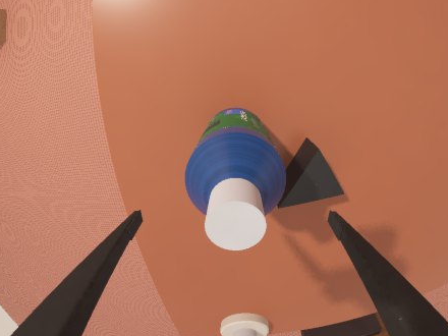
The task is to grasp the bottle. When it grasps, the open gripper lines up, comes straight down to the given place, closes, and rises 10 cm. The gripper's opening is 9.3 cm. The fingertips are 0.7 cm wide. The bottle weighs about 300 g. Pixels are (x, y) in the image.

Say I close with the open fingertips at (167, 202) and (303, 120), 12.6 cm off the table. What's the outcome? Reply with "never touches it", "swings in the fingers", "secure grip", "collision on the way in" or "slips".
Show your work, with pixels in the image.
Way in: clear.
The fingers overlap it by 3.5 cm from their tips.
They meet a corner or a slope.
That's too steep for friction to hold.
Answer: slips
